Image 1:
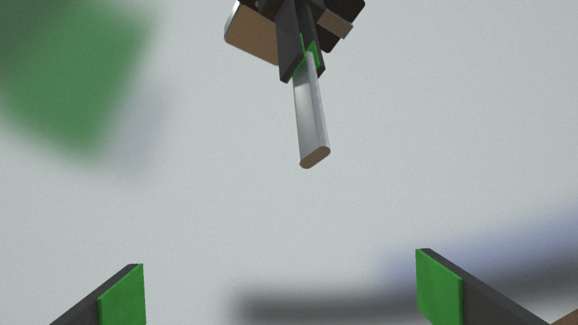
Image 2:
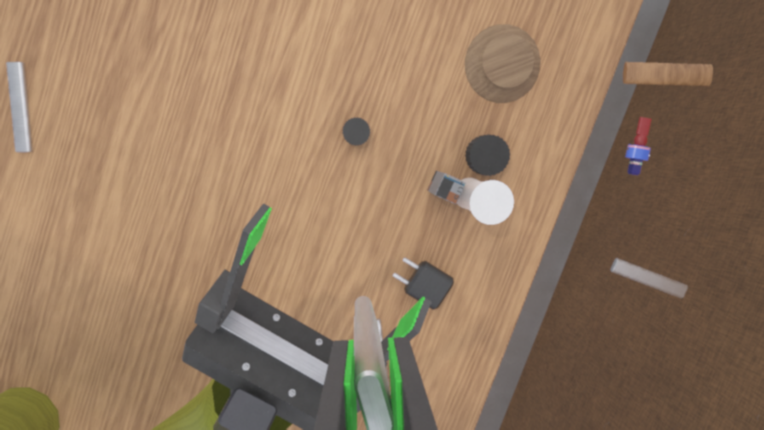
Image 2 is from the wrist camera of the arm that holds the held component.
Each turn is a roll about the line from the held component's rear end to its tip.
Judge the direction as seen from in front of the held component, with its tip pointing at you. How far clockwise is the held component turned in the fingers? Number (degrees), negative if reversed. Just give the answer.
14
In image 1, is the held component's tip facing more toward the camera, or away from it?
toward
